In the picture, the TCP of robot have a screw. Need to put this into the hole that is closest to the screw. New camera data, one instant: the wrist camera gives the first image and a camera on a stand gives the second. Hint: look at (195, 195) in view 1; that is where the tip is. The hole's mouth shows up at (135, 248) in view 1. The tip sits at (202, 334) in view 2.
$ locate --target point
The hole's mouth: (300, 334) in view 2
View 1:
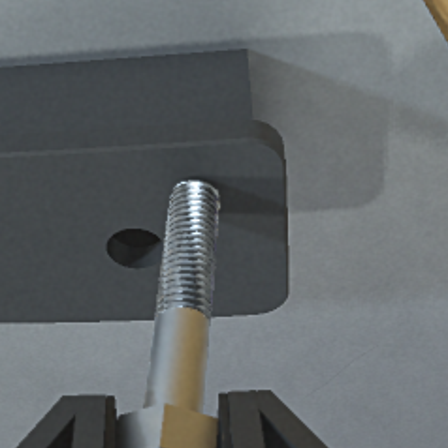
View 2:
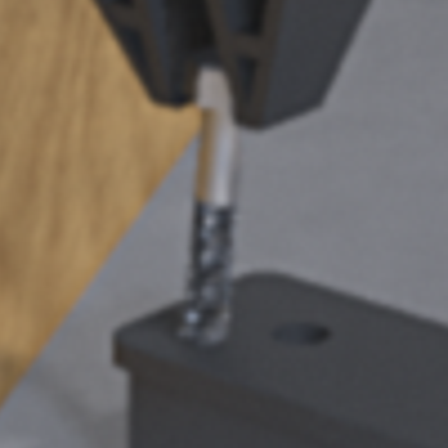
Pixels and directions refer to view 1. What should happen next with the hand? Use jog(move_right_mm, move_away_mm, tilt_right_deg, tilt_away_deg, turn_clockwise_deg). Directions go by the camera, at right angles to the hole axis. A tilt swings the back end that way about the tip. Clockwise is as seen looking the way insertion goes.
jog(-7.0, 10.1, 3, -4, 0)
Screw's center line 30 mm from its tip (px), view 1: (172, 416)
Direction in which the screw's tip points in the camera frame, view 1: [0.11, -0.59, 0.80]
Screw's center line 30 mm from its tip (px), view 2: (226, 109)
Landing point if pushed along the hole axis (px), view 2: (202, 337)
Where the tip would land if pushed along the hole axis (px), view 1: (195, 193)
